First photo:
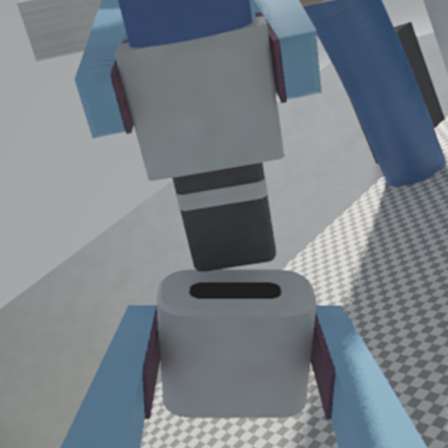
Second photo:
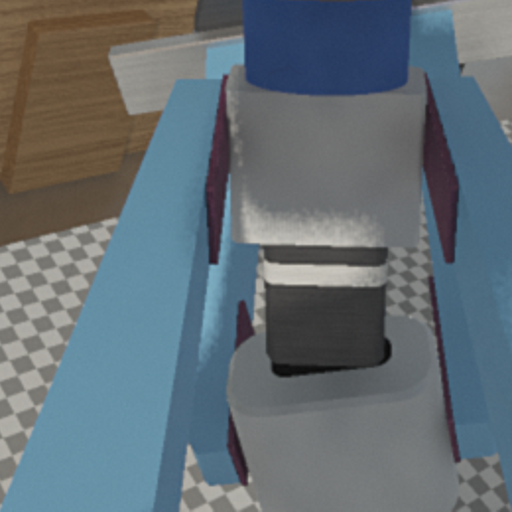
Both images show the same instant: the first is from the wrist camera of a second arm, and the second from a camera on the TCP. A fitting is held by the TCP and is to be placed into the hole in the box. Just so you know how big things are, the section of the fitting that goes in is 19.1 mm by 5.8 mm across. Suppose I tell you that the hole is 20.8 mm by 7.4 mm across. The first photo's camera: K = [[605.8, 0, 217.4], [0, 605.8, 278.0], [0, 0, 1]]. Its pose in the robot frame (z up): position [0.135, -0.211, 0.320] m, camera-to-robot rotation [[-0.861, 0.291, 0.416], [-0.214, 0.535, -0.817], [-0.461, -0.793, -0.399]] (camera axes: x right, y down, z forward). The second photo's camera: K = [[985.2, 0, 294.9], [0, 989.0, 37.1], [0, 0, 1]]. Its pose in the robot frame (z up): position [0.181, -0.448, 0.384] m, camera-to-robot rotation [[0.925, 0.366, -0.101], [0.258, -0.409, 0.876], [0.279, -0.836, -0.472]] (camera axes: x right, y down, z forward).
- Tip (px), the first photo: (235, 260)
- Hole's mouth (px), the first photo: (235, 290)
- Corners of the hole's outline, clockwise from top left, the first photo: (189, 282), (279, 282), (282, 299), (188, 299)
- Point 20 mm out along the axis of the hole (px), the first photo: (236, 208)
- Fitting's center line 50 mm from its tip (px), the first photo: (189, 31)
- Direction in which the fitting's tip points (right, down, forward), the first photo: [0.18, 0.83, 0.53]
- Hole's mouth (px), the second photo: (331, 355)
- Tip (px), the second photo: (324, 353)
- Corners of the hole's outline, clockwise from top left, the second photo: (272, 347), (390, 332), (393, 364), (269, 379)
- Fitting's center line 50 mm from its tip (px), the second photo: (326, 75)
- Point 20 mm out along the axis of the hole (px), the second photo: (308, 262)
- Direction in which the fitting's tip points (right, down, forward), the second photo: [0.01, 0.92, 0.40]
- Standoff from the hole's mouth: 5.0 mm
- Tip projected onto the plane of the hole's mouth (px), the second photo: (330, 376)
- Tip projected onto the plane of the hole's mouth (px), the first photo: (235, 280)
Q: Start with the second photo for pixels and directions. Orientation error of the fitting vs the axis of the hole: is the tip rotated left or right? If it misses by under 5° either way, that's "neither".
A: Left
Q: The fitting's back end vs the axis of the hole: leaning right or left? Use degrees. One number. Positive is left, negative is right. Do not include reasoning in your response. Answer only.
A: -10.8
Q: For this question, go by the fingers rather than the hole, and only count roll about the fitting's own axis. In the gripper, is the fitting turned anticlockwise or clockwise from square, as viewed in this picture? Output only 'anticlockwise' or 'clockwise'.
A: clockwise
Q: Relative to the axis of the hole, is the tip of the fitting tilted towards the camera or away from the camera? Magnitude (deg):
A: Towards, 0.7°
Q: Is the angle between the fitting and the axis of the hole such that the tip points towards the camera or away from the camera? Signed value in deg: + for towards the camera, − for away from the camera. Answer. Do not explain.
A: 0.7
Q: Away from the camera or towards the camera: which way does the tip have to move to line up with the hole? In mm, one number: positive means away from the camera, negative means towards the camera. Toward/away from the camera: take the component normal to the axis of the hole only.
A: 4.6
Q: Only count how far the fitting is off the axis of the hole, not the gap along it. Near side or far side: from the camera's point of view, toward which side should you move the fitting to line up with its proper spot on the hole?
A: Far side
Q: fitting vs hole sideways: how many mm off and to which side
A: 0.9 mm, left
